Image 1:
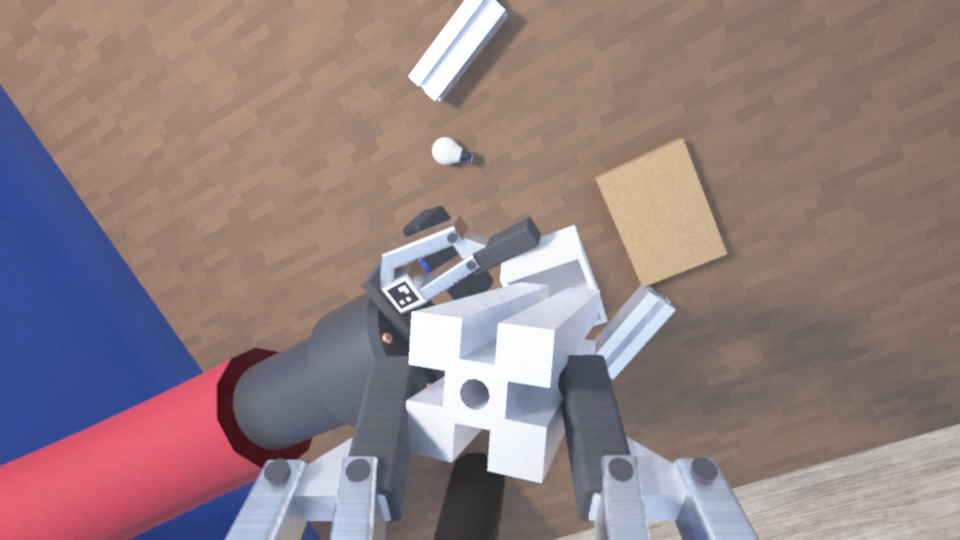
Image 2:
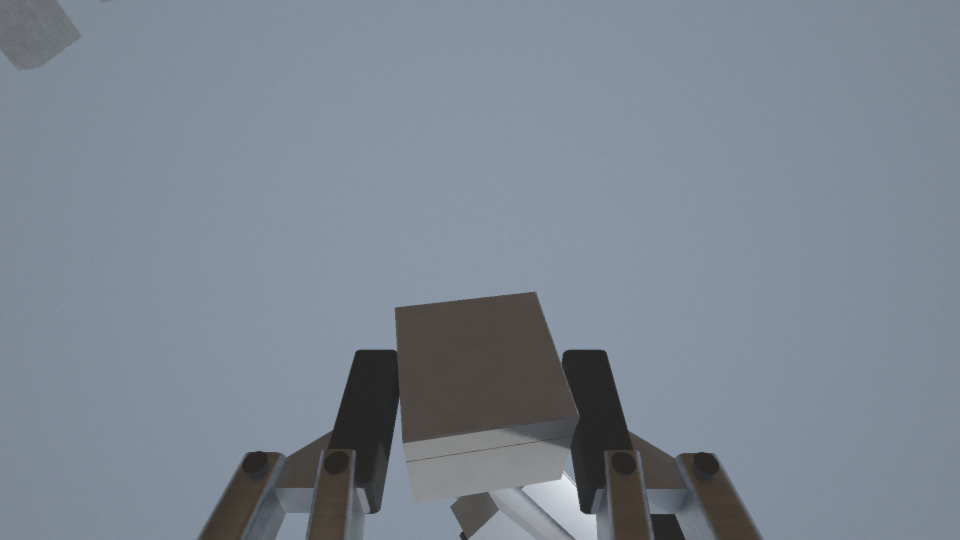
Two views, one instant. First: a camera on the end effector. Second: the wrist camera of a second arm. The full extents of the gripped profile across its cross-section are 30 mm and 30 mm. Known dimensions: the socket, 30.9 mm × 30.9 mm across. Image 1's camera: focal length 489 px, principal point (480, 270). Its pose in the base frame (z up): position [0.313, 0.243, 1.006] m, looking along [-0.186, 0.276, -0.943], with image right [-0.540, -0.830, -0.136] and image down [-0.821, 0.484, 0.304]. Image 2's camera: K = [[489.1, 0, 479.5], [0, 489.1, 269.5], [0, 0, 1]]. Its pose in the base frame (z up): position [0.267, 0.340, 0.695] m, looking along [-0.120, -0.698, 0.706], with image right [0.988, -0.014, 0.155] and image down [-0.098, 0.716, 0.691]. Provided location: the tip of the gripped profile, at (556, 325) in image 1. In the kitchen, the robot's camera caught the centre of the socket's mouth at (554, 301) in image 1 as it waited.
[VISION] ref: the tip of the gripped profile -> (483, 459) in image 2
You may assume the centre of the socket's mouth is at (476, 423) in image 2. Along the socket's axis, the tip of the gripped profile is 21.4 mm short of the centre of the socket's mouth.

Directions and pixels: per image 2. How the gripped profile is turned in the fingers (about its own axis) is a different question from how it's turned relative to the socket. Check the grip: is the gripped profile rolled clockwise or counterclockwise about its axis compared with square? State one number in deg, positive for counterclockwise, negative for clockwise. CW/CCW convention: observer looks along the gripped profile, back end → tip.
-5
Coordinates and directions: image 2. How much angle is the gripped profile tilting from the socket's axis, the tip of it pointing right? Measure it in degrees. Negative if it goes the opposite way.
-28
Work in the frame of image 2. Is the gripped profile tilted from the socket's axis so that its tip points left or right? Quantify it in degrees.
Left, 28°
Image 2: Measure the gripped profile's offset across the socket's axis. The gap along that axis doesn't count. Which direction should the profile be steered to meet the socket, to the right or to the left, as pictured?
It should be steered to the left.
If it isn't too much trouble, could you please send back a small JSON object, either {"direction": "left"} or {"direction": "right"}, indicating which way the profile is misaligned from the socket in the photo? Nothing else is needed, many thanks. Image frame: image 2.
{"direction": "right"}
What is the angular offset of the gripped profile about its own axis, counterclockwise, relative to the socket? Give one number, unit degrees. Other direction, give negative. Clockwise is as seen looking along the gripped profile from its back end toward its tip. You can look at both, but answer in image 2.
-23
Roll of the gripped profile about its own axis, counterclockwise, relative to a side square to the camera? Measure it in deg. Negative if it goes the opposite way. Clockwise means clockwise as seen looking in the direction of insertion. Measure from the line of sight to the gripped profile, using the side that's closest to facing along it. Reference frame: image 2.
11
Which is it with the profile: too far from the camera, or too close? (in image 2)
Too far from the camera, 1 mm.
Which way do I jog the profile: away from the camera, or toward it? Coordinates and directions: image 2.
toward
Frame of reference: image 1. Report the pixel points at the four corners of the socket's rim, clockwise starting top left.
(506, 282), (578, 258), (601, 319), (532, 340)
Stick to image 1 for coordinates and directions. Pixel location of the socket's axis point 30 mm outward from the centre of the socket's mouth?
(559, 343)
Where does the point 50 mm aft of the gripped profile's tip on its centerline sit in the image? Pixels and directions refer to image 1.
(524, 352)
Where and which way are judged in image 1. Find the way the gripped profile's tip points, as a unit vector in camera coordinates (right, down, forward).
[0.33, -0.04, 0.94]
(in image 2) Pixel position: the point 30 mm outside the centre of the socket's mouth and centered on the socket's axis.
(475, 474)
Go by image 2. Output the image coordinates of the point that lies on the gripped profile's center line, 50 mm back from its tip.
(547, 518)
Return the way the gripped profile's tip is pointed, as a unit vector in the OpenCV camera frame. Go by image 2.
[-0.46, -0.65, -0.61]
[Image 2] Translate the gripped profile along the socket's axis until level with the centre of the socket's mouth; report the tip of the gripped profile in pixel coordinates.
(485, 422)
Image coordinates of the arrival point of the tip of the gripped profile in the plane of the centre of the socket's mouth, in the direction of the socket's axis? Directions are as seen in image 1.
(553, 296)
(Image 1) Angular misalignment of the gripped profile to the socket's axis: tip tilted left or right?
Right
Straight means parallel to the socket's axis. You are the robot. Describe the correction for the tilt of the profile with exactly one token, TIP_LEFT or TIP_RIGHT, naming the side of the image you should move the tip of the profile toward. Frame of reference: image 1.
TIP_LEFT
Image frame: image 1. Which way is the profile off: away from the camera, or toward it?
toward
